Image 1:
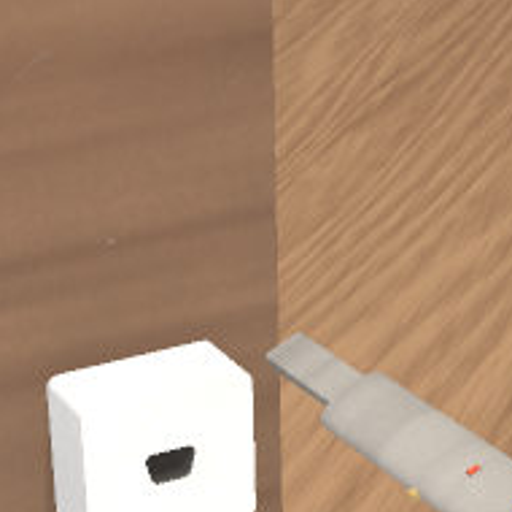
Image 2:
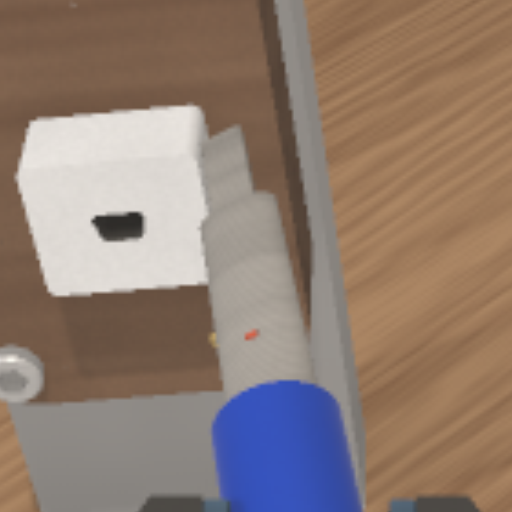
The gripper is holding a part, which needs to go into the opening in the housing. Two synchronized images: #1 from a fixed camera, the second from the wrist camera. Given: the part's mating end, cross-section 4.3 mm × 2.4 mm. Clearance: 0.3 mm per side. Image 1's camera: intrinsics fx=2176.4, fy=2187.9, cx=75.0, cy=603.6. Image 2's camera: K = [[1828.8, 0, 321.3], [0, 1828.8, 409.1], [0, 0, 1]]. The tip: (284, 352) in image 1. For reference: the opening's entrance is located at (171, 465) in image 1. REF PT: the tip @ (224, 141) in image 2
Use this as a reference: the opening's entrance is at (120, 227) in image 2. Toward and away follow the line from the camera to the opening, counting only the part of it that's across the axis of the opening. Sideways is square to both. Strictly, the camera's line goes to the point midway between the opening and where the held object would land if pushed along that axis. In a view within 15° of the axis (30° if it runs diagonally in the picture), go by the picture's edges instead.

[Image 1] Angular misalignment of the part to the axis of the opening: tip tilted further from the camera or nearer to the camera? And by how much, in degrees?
Nearer, 10°

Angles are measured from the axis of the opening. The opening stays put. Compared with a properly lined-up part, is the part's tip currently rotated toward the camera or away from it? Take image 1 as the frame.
The tip is rotated 10° toward the camera.

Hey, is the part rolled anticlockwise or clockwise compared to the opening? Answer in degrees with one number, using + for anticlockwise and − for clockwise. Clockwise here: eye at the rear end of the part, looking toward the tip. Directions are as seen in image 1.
19

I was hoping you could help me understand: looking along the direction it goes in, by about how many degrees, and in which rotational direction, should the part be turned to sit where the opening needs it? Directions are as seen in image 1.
19° clockwise

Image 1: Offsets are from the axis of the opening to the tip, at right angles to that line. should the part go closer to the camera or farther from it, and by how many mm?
closer to the camera, 0.9 mm

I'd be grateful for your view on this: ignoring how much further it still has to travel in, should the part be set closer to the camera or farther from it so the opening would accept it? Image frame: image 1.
closer

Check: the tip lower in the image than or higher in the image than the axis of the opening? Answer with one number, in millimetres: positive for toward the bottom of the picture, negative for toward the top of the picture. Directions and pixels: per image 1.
-15.0

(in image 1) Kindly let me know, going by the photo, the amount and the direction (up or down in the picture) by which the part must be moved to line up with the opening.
Down, 15.0 mm
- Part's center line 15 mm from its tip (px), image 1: (383, 421)
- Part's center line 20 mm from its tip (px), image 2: (251, 286)
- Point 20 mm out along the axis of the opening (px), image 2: (98, 360)
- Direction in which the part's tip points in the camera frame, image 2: [-0.15, -0.72, 0.68]
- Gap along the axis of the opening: 0.7 mm
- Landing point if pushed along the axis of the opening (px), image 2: (225, 137)
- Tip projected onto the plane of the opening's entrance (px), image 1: (281, 349)
